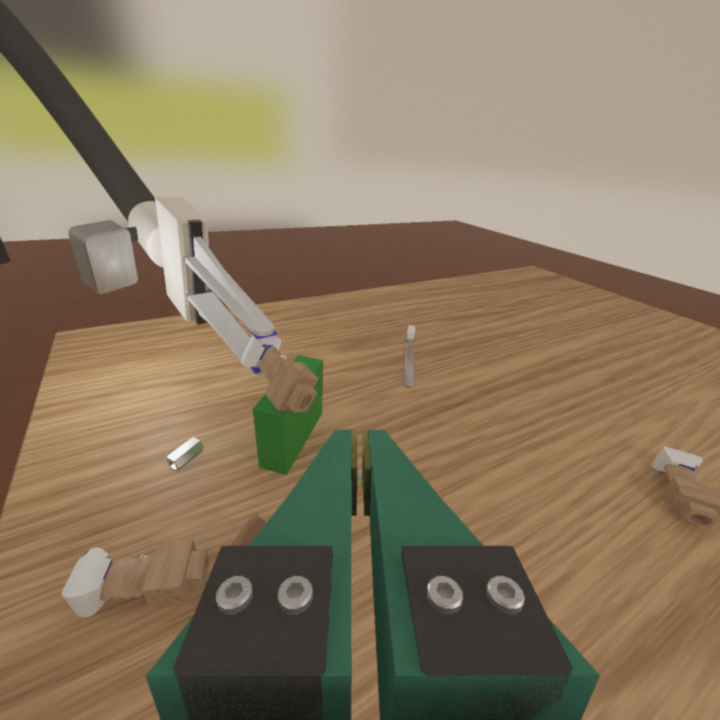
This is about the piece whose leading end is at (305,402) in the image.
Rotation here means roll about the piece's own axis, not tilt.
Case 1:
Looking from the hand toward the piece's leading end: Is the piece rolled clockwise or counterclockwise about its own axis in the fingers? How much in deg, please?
counterclockwise, 24°
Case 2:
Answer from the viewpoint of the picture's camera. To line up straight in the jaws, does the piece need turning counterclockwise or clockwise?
counterclockwise
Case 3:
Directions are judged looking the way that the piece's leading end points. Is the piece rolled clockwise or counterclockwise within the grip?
counterclockwise
